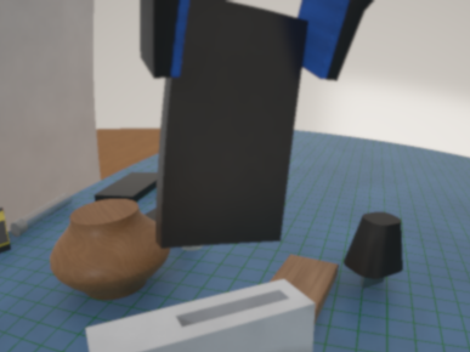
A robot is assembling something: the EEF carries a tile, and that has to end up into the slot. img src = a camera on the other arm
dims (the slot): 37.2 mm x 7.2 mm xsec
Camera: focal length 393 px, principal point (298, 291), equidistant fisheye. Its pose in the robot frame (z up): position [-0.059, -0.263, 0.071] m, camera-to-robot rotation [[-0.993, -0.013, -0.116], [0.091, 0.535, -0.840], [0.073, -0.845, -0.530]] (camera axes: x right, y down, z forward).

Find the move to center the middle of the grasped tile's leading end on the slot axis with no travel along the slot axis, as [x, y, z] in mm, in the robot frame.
[-2.9, -1.9, 0.0]
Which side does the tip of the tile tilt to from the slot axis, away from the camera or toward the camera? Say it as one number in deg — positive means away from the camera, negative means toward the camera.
-4
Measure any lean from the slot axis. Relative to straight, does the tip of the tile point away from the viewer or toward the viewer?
toward
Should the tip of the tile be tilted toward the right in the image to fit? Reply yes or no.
yes
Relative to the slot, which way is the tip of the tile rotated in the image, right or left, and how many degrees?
Left, 6 degrees
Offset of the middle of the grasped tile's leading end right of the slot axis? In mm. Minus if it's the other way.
-3.1
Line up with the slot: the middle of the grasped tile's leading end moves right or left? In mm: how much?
right, 3.1 mm
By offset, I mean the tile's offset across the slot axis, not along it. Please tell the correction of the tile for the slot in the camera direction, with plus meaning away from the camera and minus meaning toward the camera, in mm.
+1.7 mm
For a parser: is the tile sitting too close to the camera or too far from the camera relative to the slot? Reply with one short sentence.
It is too close to the camera.
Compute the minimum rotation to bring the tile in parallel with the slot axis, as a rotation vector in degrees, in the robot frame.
[-5, 6, 1]
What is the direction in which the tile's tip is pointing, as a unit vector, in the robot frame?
[0.07, 0.16, -0.98]
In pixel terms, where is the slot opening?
(234, 307)
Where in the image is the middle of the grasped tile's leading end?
(219, 241)
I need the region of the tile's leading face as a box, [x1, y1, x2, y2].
[155, 235, 280, 249]
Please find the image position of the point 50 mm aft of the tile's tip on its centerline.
(236, 66)
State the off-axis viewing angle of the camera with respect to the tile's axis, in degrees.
74°
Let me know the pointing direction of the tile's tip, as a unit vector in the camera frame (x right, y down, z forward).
[-0.12, 0.92, 0.38]
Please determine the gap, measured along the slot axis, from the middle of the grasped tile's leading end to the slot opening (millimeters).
23.1 mm
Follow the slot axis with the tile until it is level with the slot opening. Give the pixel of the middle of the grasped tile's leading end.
(224, 310)
